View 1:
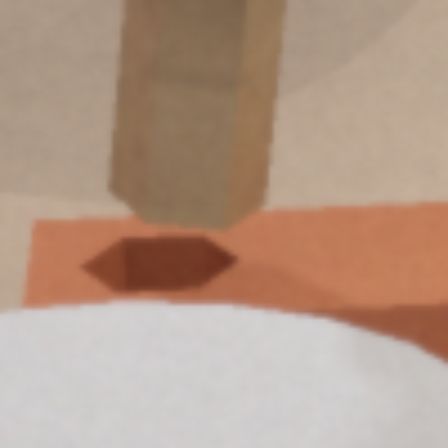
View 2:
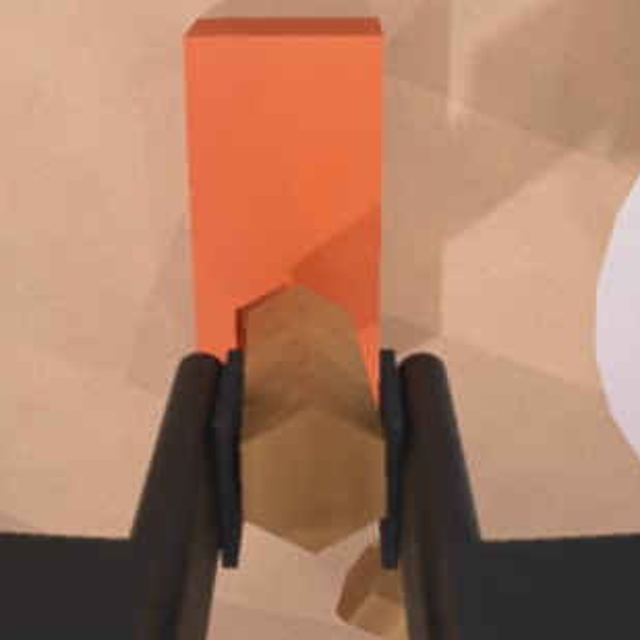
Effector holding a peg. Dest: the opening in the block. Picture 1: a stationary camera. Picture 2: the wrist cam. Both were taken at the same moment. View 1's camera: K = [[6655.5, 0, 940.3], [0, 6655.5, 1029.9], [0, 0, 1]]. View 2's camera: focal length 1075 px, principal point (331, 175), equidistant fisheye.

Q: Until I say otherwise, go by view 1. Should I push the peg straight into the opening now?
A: No. Tilt the peg's rear end 9.1° left and 4.0° to the far side, pivoting on its tip. Move the peg 3.2 mm left and 2.5 mm to the far side. Then push it straight in.
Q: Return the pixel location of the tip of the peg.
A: (187, 197)
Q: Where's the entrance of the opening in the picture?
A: (159, 263)
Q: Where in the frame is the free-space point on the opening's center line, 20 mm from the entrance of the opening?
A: (143, 72)
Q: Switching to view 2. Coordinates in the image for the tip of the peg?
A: (299, 339)
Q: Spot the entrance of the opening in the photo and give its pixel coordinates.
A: (285, 336)
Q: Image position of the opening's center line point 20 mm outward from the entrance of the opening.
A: (278, 408)
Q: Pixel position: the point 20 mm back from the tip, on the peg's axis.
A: (304, 391)
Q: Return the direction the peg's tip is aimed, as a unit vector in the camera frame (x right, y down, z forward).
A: [-0.06, -0.15, 0.99]
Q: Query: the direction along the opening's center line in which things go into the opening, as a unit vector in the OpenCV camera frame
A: [0.00, -0.31, 0.95]
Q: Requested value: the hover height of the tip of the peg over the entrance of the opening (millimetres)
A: 7.7
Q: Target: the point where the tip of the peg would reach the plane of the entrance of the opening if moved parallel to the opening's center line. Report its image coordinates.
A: (301, 314)
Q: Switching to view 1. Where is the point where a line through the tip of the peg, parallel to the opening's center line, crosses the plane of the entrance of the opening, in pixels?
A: (193, 271)
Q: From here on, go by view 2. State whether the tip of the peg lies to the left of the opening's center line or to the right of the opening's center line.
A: Right
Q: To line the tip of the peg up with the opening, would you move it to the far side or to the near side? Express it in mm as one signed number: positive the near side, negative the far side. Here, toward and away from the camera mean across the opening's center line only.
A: -3.5
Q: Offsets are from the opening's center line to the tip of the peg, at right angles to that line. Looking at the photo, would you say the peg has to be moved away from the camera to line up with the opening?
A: Yes
